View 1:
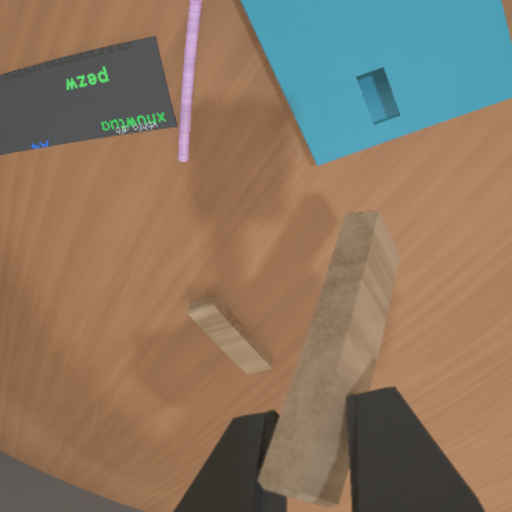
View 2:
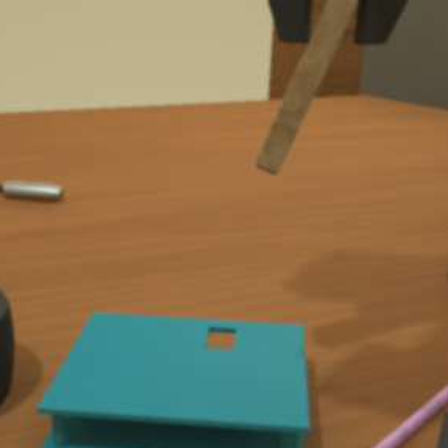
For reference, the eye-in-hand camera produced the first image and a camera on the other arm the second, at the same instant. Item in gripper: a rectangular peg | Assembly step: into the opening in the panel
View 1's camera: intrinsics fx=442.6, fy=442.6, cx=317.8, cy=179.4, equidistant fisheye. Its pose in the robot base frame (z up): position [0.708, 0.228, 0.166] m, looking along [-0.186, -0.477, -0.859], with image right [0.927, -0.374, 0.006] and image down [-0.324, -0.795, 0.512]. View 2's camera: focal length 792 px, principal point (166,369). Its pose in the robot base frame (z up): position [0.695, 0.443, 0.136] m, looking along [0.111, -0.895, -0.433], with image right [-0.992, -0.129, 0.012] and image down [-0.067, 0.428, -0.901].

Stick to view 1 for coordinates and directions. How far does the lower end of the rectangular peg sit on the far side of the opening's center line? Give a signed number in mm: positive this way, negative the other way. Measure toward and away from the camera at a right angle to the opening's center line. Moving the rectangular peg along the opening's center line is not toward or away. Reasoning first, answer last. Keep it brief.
View 1: tip at (374,231), opening at (378,96)
View 2: tip at (265,170), opening at (221,337)
Let g be the gap along the axis, d the offset away from view 1's camera, and s the offset to the right in view 1
s ≈ -11.3 mm
In view 1 it looks 30.9 mm out along the axis: 0.37 g + 0.93 d + 0.09 s = 30.9
In view 2 it looks 59.1 mm out along the axis: 0.92 g + 0.39 d + 0.05 s = 59.1
Solving: g = 60.5 mm, d = 10.2 mm
Final answer: +10.2
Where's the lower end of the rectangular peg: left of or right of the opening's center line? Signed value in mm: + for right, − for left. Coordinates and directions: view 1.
-11.3
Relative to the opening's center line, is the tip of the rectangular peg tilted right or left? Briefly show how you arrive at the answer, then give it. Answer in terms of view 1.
Tip at (374,231)
50 mm back along its center line: (320,429)
If it were straight, that would be at (404,410)
The difference has a component of 95.1 px left
At about 5.47 px/mm, that's 95.1 / 5.47 = 17.4 mm
Its back end leans asin(17.4 / 50) = 20° that way, so its tip points right
Final answer: Right
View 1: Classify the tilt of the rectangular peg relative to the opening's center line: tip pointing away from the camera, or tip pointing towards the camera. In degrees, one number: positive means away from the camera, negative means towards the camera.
-11
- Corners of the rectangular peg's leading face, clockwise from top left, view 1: (352,212), (376,210), (395,249), (373,250)
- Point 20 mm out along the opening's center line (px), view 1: (386,118)
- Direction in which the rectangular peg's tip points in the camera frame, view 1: [0.27, -0.71, 0.65]
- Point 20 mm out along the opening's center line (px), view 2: (223,287)
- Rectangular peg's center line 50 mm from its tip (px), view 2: (329,27)
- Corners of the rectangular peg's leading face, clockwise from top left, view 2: (256,165), (272,172), (273,175), (257,167)
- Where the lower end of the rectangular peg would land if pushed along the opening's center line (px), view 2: (254,330)
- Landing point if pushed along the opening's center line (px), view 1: (355,130)
